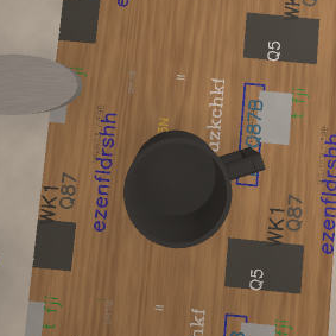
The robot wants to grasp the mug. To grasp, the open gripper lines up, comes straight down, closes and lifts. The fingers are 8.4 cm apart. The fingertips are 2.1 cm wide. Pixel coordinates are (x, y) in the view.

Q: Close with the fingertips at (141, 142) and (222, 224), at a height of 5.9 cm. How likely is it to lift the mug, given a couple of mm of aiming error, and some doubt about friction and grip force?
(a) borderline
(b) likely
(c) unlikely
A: b
